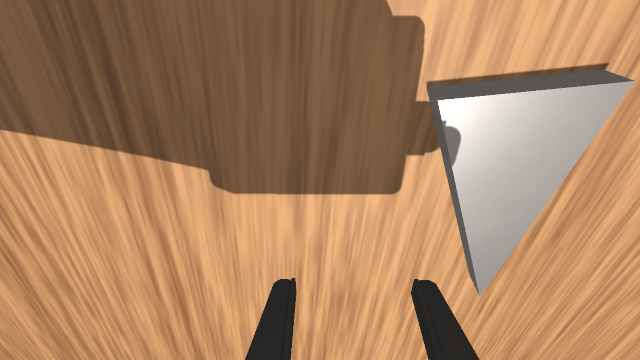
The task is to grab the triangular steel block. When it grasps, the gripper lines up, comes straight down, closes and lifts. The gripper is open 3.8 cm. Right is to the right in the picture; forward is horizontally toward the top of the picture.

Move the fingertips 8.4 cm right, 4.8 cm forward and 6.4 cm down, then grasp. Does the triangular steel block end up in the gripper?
No.

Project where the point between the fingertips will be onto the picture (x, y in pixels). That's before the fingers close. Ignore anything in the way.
(553, 81)

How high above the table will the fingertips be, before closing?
0.9 cm

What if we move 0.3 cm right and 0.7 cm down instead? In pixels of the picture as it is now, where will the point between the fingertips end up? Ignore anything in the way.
(361, 268)

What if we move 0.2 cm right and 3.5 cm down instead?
(352, 216)
